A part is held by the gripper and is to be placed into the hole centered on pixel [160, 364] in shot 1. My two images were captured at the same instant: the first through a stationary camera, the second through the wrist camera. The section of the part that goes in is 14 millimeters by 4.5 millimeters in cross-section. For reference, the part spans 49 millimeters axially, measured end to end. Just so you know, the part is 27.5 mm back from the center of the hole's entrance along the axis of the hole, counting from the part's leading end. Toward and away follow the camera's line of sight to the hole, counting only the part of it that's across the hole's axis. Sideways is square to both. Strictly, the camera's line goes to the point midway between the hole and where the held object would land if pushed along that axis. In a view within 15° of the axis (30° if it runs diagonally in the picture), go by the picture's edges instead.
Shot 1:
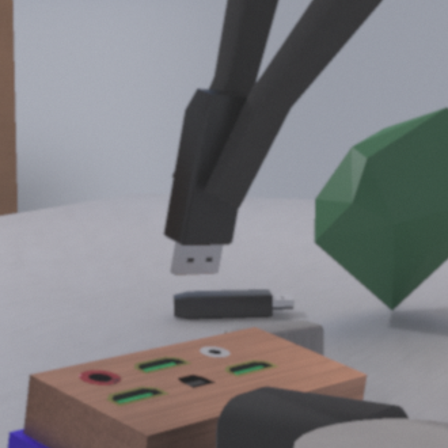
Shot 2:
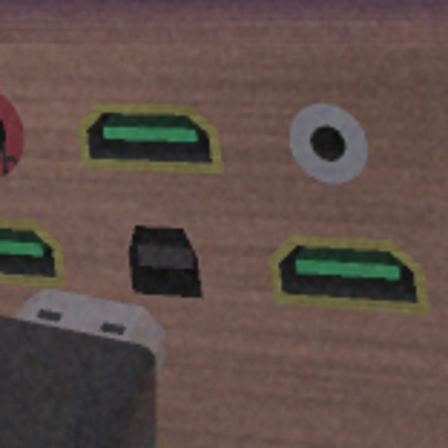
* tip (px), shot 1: (192, 272)
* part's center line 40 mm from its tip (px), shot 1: (217, 128)
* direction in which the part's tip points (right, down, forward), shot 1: [-0.20, 0.96, 0.19]
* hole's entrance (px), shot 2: (147, 137)
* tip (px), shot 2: (94, 319)
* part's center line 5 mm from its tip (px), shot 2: (78, 351)
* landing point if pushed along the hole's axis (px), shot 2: (174, 182)
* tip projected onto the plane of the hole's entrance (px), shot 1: (179, 368)
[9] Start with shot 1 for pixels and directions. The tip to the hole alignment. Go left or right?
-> left
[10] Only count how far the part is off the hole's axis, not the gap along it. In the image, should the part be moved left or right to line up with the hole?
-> Left
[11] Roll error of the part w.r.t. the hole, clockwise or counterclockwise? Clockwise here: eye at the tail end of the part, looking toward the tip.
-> clockwise
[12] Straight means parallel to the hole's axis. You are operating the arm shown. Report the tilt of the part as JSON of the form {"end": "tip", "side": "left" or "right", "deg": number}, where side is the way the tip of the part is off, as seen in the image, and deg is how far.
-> {"end": "tip", "side": "left", "deg": 2}
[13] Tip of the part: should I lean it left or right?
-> Right.
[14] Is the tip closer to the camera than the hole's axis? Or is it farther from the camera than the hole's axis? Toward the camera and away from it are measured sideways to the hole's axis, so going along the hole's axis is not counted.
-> closer
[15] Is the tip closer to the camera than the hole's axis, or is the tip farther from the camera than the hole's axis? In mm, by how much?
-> closer, 1.6 mm
